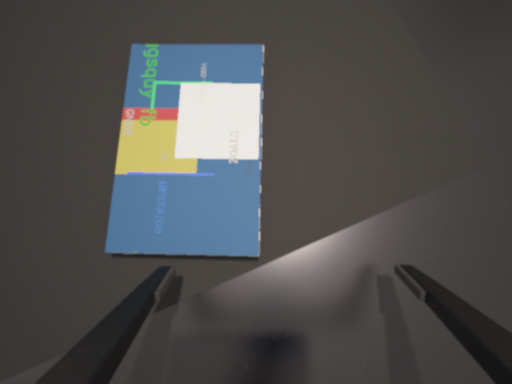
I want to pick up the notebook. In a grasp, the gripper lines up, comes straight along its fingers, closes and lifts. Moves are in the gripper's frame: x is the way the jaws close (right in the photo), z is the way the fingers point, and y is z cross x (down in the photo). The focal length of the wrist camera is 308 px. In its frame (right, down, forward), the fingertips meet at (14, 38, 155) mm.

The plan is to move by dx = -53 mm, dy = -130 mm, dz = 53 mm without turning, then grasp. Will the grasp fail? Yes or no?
Yes

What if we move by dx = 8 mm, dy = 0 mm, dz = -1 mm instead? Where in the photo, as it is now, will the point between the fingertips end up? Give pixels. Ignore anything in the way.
(300, 269)

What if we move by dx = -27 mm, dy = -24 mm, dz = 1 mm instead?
(229, 223)

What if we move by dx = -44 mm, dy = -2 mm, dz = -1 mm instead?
(196, 266)

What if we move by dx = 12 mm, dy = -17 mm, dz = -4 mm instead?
(310, 240)
